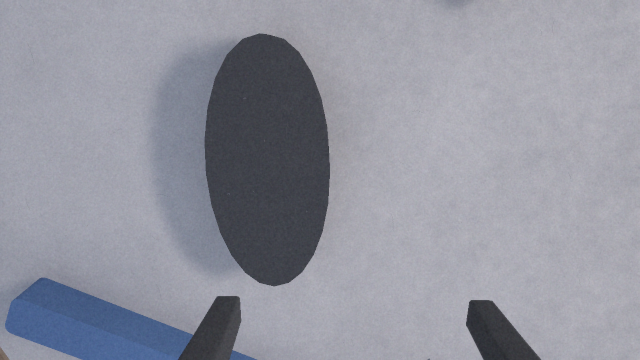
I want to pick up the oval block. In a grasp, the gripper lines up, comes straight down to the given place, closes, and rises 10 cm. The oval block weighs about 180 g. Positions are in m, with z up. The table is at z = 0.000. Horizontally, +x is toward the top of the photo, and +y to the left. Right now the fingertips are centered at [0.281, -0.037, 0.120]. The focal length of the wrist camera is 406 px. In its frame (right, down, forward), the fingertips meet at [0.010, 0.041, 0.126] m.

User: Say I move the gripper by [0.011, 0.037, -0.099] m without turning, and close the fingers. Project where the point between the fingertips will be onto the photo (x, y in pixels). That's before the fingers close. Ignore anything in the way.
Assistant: [272, 177]

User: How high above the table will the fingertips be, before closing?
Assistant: 0.021 m

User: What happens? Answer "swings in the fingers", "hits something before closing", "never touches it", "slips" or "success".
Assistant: success

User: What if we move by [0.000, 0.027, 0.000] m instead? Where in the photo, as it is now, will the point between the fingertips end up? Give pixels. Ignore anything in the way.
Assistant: [267, 310]

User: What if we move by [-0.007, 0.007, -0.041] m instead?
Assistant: [330, 261]
